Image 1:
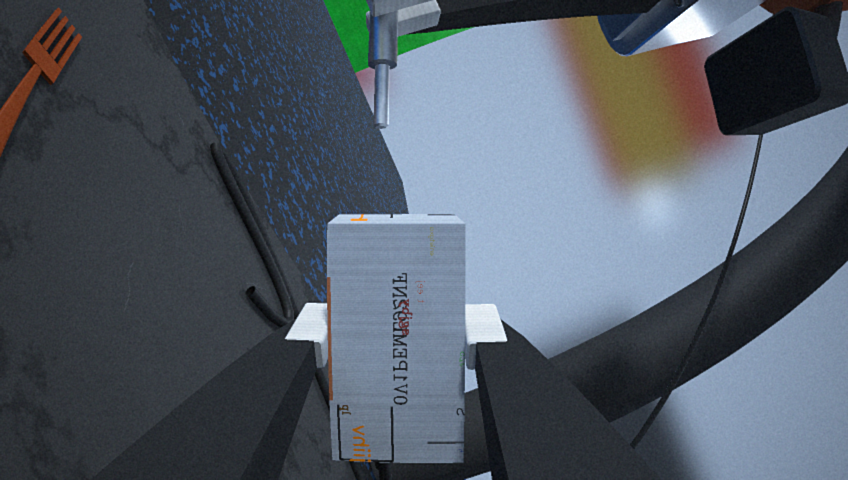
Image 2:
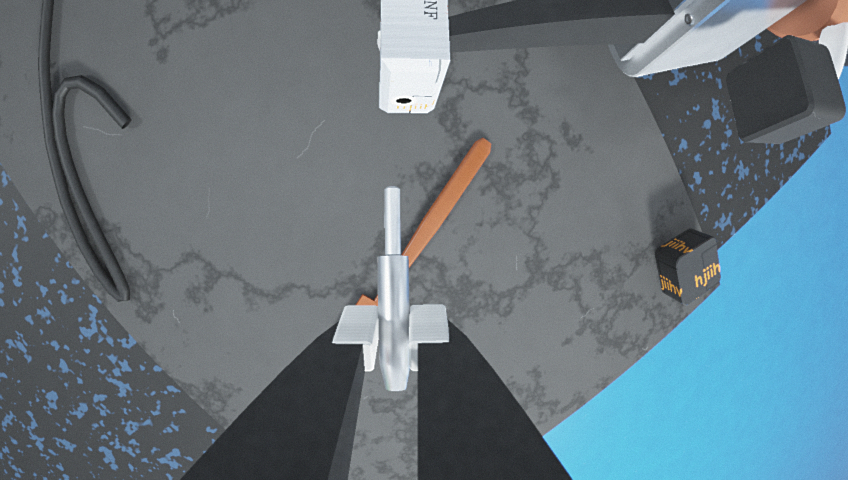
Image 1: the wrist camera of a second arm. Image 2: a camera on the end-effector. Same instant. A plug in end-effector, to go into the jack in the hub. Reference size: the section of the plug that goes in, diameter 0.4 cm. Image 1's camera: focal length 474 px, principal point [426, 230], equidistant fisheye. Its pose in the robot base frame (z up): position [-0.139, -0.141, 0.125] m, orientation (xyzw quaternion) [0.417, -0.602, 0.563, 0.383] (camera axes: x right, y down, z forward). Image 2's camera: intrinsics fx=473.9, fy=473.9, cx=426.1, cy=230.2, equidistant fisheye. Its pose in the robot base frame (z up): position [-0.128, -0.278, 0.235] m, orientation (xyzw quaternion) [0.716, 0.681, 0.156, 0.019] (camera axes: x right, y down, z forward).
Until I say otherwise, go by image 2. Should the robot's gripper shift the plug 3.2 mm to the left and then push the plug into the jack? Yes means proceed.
No. That move goes the wrong way. Move the plug 3.2 mm to the right. Then slide it straight in.
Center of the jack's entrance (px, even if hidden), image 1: [380, 216]
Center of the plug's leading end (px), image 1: [380, 127]
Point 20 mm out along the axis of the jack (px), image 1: [381, 138]
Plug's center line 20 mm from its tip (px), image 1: [382, 58]
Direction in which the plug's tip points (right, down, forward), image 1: [0.00, 1.00, -0.06]
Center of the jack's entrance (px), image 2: [403, 100]
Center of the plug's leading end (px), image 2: [392, 187]
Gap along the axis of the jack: 24.0 mm
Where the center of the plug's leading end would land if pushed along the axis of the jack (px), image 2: [391, 101]
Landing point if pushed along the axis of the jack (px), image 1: [379, 217]
